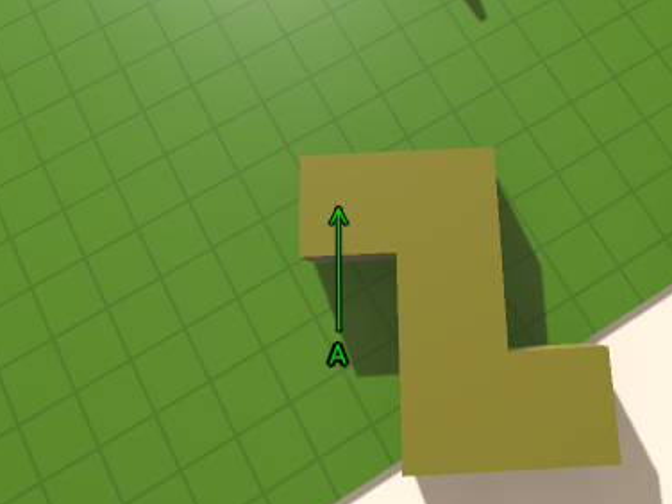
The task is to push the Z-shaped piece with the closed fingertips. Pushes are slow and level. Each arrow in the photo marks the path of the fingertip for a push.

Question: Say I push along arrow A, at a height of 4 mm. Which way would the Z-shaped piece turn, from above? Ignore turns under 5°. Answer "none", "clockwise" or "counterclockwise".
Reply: clockwise
